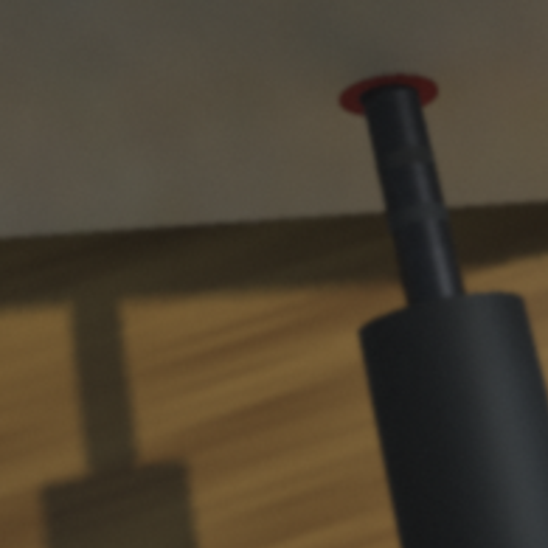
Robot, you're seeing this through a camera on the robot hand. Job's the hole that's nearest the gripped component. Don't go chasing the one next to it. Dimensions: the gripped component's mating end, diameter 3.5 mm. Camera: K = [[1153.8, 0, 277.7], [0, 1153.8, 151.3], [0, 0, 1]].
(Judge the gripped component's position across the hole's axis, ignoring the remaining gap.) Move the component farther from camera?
Yes
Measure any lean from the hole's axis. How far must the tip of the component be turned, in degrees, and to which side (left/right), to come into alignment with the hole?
5 degrees, right
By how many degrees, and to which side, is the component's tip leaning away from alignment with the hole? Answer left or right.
5 degrees, left
